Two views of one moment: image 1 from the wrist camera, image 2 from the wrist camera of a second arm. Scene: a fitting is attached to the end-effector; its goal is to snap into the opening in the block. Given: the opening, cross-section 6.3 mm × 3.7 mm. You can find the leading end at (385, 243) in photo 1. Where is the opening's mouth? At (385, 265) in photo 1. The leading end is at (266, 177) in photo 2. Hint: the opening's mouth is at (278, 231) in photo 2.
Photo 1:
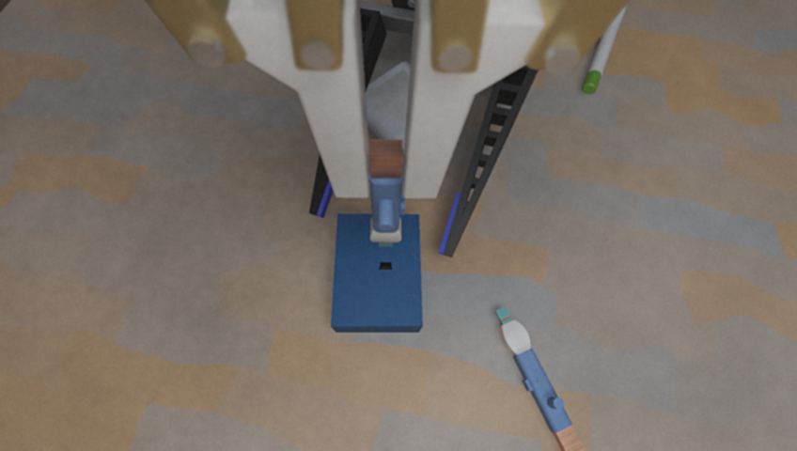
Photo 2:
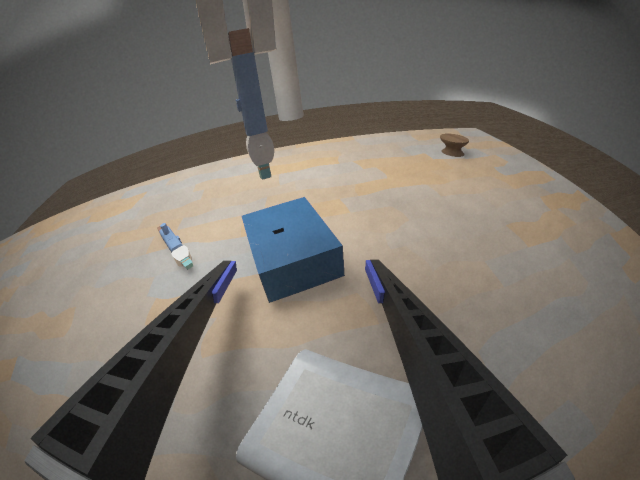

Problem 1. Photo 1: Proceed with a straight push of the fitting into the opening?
Yes. It's lined up and straight, so guide it straight in.
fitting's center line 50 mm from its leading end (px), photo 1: (386, 181)
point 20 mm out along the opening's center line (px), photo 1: (385, 251)
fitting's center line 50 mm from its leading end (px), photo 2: (244, 68)
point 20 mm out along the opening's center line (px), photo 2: (270, 197)
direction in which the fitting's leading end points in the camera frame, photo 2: [0.11, 0.79, 0.61]
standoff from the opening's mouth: 30.5 mm
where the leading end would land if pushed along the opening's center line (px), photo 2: (278, 231)
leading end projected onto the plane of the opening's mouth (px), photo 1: (385, 265)
